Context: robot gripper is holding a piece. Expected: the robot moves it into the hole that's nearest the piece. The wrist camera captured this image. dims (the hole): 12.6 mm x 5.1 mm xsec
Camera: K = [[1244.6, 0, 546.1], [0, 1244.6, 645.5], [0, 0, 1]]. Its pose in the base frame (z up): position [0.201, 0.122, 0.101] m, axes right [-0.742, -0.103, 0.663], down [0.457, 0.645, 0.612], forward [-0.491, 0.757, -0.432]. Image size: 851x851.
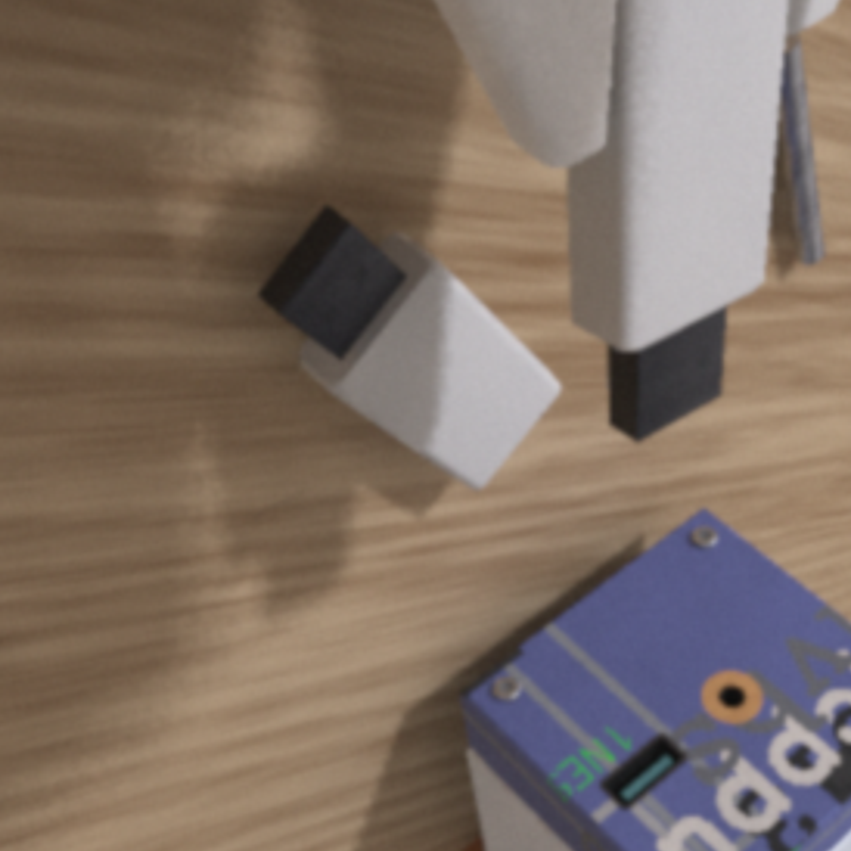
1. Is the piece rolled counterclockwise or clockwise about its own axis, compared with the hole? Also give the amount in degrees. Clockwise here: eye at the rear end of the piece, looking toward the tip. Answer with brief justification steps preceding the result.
Across its tip, its midline runs from (650, 402) to (681, 420)
Matched to the hole, that would run from (649, 402) to (681, 420)
So it's rolled about 0°
Answer: 0°
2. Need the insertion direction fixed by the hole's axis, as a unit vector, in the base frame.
[-0.19, 0.98, 0.00]
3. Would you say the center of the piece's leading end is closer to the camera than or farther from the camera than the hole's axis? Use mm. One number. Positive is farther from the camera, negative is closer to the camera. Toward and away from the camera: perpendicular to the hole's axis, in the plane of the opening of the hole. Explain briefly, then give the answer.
Tip at (665, 411), hole at (643, 771)
Gap along the axis ≈ 78.5 mm
Pushed straight in, it lands at (644, 771)
Its miss has a component of 0.1 px closer to the camera
Scale that way ≈ 5.79 px/mm
Offset = 0.1 / 5.79 = 0.0 mm
Answer: 0.0
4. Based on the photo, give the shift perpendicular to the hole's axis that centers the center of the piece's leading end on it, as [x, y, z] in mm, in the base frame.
[0.1, 0.0, -0.1]
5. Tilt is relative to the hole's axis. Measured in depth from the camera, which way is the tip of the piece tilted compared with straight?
Toward the camera
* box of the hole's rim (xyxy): [602, 736, 684, 807]
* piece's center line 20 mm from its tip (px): (671, 223)
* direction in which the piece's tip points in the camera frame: [0.04, 0.71, 0.70]
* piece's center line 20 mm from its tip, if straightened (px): (674, 251)
